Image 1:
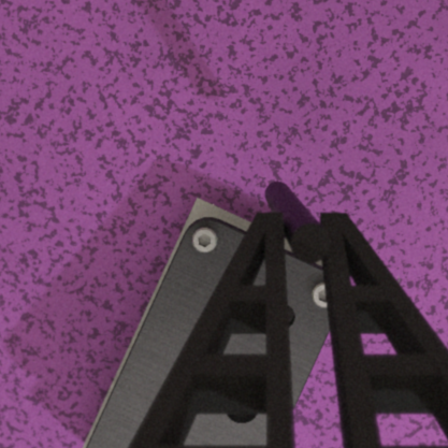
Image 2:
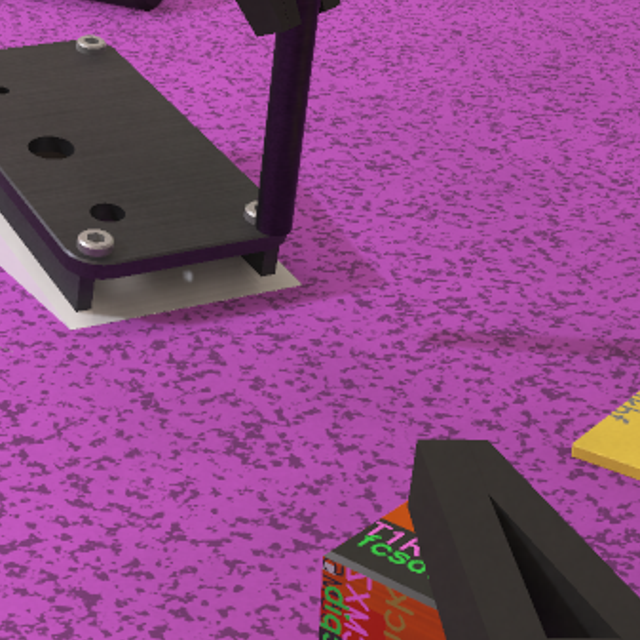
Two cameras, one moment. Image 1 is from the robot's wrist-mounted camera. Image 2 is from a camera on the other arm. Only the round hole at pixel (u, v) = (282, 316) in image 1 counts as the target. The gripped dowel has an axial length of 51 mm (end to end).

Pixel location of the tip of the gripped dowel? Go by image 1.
(277,194)
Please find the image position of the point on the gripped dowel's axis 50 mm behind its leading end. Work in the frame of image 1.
(309,242)
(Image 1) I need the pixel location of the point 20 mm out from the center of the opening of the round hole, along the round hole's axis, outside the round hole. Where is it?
(285,348)
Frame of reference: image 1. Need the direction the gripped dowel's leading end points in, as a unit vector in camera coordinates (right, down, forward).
[-0.07, 0.01, 1.00]
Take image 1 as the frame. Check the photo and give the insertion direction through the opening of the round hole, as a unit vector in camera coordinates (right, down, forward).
[0.00, 0.01, 1.00]
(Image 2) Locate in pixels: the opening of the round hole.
(107,212)
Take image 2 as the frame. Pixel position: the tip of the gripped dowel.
(273,225)
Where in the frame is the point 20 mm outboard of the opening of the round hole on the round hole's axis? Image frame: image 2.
(117,114)
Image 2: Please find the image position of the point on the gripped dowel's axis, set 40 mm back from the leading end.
(298,10)
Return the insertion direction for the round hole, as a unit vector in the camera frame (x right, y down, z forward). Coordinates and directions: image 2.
[-0.06, 0.88, 0.47]
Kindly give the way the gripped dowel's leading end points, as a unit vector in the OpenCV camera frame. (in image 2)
[-0.01, 0.85, 0.52]
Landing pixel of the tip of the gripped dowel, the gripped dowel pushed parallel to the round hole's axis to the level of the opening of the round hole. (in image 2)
(263,286)
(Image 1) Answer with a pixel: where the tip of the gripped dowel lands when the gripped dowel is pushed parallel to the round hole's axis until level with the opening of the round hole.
(276,187)
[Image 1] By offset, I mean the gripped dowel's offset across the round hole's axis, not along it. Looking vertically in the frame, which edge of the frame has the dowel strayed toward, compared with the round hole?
The top edge
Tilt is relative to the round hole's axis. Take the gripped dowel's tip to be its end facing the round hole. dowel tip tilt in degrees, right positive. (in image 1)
-4
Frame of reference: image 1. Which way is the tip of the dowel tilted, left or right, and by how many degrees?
Left, 4 degrees
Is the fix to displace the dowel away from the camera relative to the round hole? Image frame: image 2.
Yes
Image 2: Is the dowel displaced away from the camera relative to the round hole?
No
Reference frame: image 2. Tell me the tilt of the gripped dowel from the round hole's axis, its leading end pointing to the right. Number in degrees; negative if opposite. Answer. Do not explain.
2
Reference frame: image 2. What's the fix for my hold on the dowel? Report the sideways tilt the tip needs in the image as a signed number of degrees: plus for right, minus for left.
-2°
